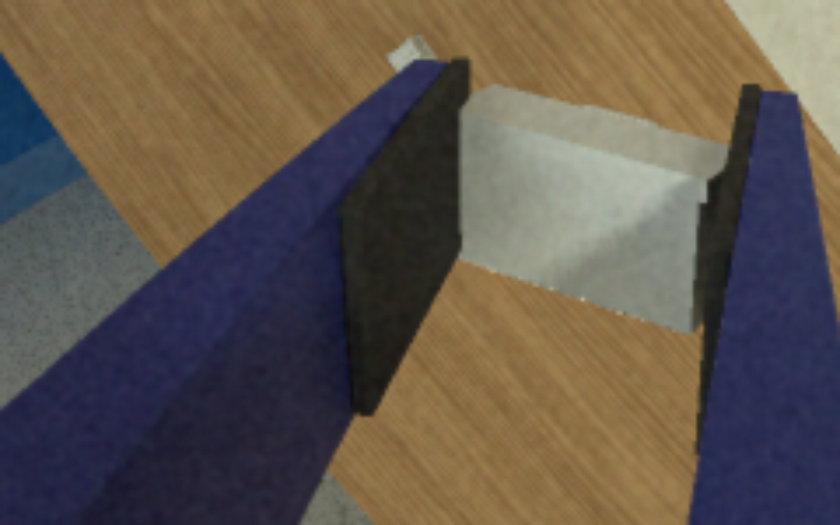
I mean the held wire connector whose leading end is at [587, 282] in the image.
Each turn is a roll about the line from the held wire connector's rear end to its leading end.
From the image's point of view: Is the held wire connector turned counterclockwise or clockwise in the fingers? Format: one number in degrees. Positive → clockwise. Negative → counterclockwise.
23

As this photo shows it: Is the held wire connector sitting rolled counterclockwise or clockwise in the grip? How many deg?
Clockwise, 23 deg

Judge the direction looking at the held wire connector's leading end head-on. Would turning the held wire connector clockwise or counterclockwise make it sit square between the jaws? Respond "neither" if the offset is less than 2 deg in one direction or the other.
Clockwise
